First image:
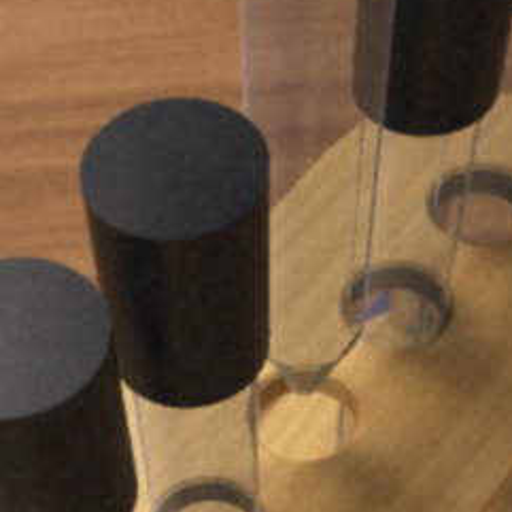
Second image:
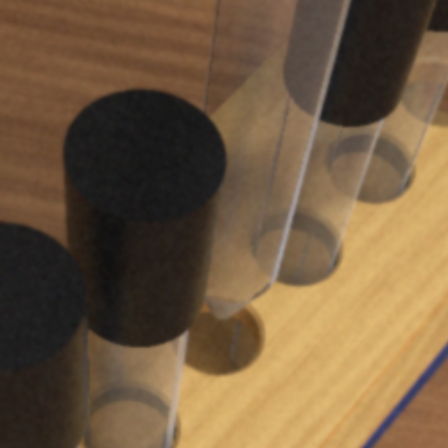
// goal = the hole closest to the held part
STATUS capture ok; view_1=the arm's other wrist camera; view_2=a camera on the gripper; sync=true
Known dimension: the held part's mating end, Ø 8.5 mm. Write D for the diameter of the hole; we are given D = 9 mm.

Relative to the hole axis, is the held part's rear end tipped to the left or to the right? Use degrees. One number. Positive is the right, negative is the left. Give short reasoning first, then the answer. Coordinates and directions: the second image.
Tip at [222, 309]
30 mm back along its center line: [269, 65]
If it were straight, that would be at [269, 65]
The difference has a component of 0.1 px to the left
At about 14.51 px/mm, that's 0.1 / 14.51 = 0.0 mm
Its rear end leans asin(0.0 / 30) = 0° that way
Answer: 0
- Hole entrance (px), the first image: [305, 411]
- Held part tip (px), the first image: [303, 385]
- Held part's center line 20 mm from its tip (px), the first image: [310, 194]
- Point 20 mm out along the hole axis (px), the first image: [311, 234]
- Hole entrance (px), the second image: [215, 332]
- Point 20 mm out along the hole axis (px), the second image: [241, 198]
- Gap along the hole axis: 3.8 mm
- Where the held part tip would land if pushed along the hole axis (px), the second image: [217, 331]
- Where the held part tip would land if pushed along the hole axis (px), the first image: [302, 413]
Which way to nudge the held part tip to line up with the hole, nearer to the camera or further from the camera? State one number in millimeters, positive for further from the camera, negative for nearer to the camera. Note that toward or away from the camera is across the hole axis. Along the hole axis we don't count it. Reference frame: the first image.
0.2
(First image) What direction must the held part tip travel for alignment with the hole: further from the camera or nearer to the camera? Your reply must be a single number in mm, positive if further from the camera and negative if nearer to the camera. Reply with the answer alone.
0.2
